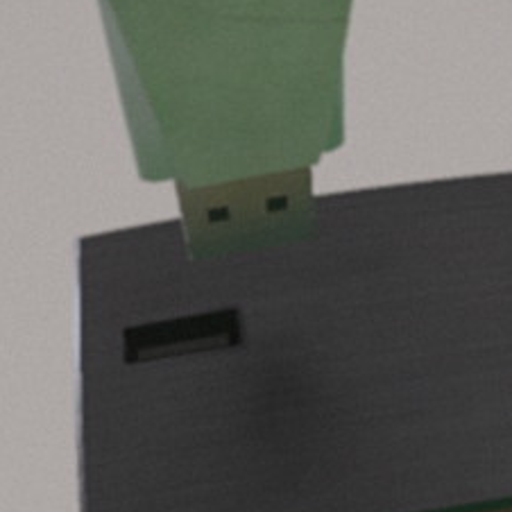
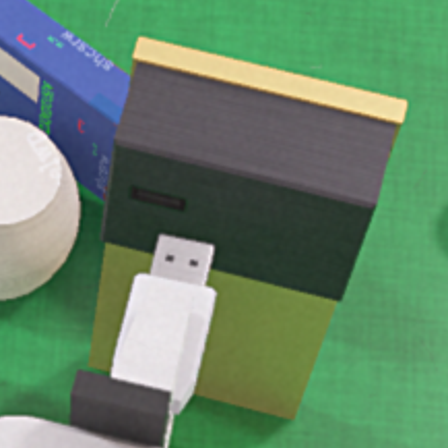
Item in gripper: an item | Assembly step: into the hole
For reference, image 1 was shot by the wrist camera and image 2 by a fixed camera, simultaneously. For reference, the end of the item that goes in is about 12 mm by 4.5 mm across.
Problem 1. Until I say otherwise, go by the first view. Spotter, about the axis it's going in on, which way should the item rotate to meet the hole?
Clockwise
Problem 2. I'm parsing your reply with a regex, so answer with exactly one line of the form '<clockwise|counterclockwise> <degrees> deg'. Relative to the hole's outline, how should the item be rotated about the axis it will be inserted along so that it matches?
clockwise 2.6 deg
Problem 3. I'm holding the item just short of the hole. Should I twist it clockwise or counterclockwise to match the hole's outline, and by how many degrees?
Clockwise, 2.6 degrees.
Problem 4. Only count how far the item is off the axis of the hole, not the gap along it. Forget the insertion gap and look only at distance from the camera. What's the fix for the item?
Move it toward the camera.
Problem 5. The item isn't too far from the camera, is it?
Yes, it is.
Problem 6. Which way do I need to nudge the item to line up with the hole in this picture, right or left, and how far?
Left, 9 mm
